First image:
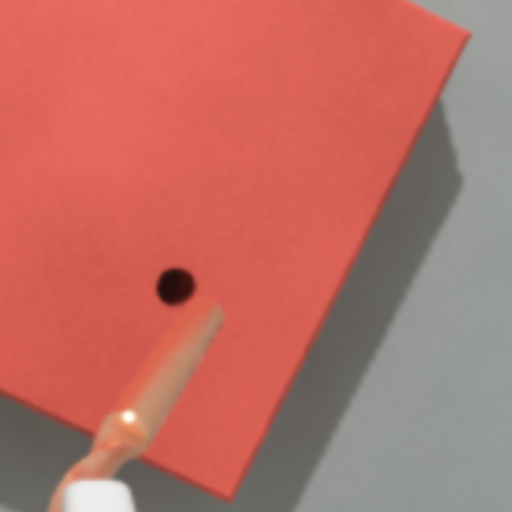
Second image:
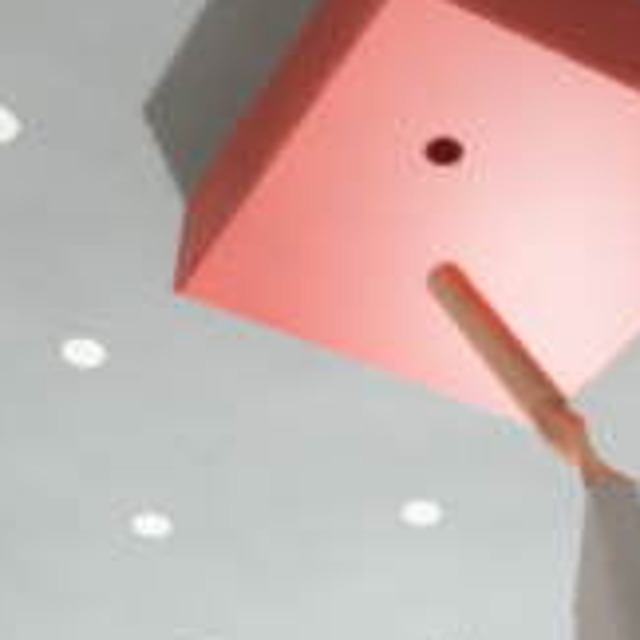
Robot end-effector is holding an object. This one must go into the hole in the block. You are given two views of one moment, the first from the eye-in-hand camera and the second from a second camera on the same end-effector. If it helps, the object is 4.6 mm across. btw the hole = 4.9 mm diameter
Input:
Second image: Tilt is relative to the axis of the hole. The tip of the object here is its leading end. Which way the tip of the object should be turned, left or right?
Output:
It should be turned to the right.
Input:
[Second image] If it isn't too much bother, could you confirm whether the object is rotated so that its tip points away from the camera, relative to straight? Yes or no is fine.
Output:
Yes
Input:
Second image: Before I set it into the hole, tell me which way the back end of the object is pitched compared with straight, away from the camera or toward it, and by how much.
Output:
Toward the camera by 17°
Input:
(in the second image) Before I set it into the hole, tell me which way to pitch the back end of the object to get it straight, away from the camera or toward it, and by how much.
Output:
Away from the camera by 17°
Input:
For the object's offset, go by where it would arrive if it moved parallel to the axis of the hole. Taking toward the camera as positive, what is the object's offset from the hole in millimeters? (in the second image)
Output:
2 mm
